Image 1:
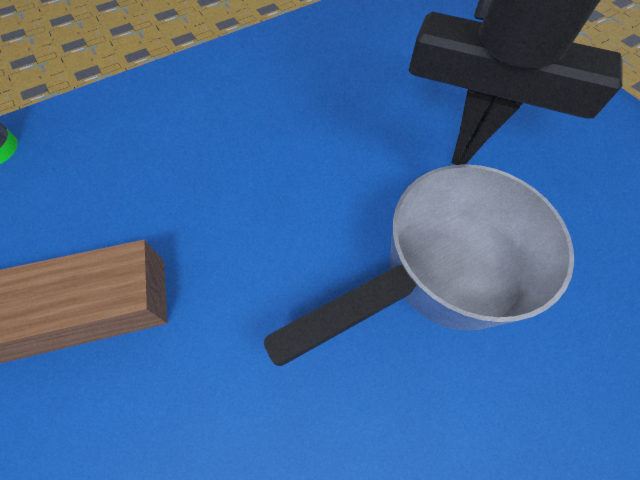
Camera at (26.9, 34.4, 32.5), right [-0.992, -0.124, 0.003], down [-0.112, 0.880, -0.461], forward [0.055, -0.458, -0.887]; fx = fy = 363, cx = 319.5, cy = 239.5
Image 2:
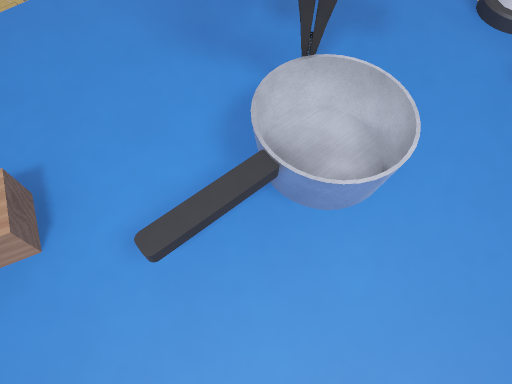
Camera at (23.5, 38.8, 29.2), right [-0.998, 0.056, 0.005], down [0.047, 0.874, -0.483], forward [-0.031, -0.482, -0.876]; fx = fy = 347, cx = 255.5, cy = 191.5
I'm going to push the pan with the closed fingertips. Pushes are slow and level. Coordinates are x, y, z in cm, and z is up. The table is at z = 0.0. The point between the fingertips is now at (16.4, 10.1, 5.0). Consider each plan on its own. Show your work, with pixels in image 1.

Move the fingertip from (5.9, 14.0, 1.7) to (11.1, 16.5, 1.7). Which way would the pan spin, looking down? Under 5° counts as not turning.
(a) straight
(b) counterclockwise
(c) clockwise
Center of mass: (458, 258)
Path: (557, 226) to (506, 243)
Looking along the push, its line passes 0.1 cm right of the center of mass.
That leaves almost no lever to turn it.
Answer: a

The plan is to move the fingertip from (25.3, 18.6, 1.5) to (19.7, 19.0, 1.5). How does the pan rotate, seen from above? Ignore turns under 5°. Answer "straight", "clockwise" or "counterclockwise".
Center of mass: (458, 258)
Path: (355, 246) to (414, 257)
Looking along the push, its line passes 0.3 cm right of the center of mass.
That leaves almost no lever to turn it.
Answer: straight

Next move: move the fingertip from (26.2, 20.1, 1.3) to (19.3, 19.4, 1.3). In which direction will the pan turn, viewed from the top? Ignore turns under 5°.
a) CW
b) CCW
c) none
Center of mass: (458, 258)
Path: (344, 261) to (418, 262)
The line of the push goes through the center of mass.
That leaves almost no lever to turn it.
Answer: c

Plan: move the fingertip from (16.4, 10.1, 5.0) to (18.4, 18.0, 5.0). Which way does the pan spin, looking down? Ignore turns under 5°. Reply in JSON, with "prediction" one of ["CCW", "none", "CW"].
Center of mass: (458, 258)
Path: (458, 161) to (439, 231)
Looking along the push, its line passes 2.6 cm right of the center of mass.
Pushing on the right turns it counterclockwise.
Answer: {"prediction": "CCW"}

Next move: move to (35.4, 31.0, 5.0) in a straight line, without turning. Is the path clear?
Path of the gripper's tip: (458, 161) to (208, 360)
Height above the table: 5.0 cm to 5.0 cm
After 0.9 cm, a finger hits the pan at (463, 164).
Answer: No.

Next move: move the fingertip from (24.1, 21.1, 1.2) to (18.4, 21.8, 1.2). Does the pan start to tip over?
Center of mass: (458, 258)
Path: (365, 273) to (428, 287)
The push is 1.2 cm up, and the edge of the base is 7.0 cm past the center of mass.
Tipping takes table friction over about 5.8, and most tables have less.
Answer: No
